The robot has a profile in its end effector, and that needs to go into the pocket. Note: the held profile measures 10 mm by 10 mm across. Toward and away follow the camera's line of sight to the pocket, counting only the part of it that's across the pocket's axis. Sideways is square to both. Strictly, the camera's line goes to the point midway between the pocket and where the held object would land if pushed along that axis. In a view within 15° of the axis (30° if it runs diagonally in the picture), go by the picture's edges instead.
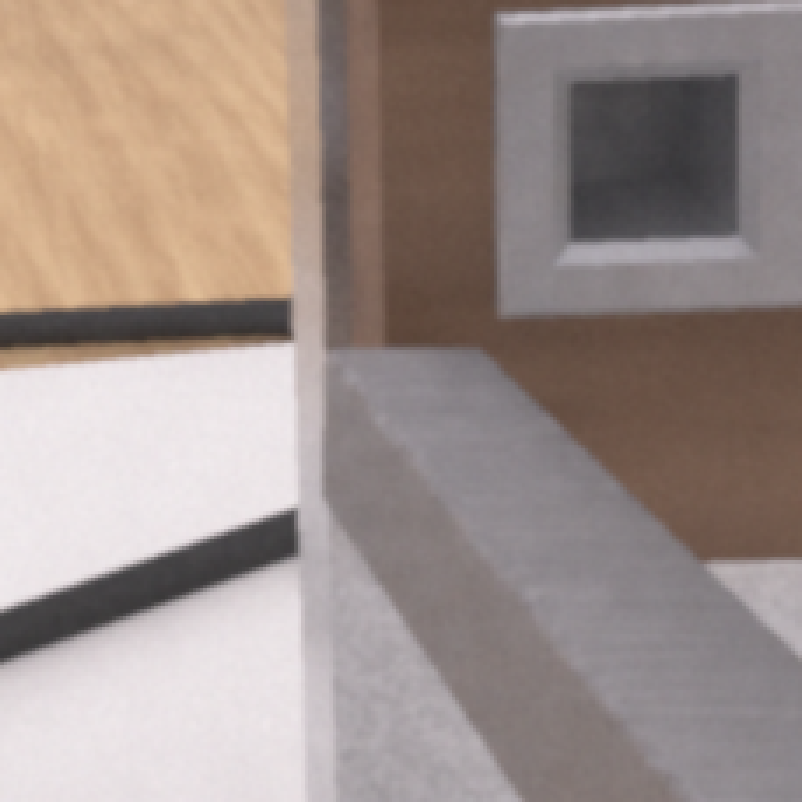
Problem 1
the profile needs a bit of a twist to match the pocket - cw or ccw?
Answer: ccw

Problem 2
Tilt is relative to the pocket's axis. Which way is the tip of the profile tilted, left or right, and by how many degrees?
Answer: Left, 5.6 degrees

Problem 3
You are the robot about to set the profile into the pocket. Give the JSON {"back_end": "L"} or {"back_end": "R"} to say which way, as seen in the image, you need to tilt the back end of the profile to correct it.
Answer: {"back_end": "L"}

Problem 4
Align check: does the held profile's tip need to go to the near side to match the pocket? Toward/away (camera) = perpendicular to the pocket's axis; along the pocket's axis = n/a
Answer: yes

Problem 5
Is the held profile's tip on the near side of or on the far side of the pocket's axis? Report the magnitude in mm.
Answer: 5.0 mm to the far side
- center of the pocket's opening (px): (656, 163)
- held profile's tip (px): (403, 427)
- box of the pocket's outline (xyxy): [571, 76, 743, 247]
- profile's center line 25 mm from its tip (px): (491, 533)
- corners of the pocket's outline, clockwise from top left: (571, 84), (743, 76), (742, 240), (572, 247)
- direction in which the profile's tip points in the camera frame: [0.01, -0.19, 0.98]
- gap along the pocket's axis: 6.2 mm
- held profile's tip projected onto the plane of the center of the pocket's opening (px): (393, 400)
